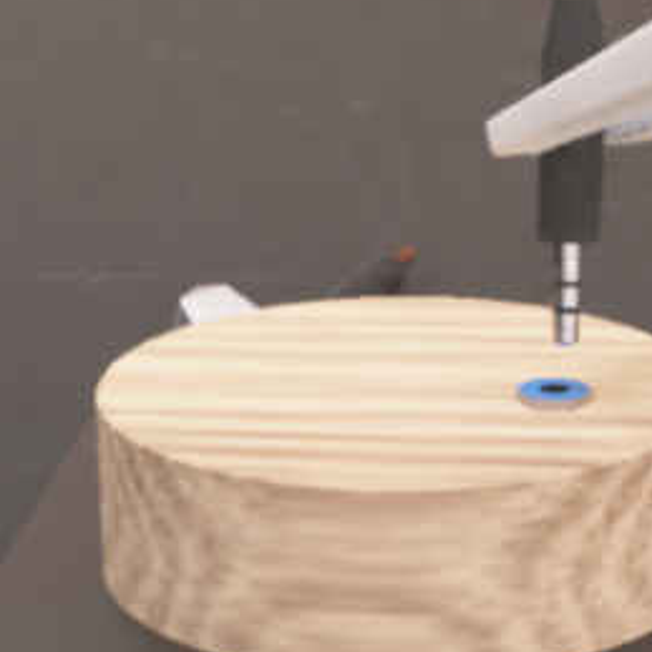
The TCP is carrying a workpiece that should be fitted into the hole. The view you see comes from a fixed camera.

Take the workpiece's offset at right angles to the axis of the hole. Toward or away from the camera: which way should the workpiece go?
Away from the camera
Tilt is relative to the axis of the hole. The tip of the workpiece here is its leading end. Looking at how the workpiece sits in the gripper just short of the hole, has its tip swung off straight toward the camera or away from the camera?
Its tip has swung 6° toward the camera.
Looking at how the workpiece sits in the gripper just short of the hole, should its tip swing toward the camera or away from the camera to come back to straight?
Its tip should swing 6° away from the camera.
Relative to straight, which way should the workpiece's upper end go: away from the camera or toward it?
Its upper end should go toward the camera.
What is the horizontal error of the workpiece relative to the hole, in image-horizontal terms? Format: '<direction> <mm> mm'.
right 1.3 mm
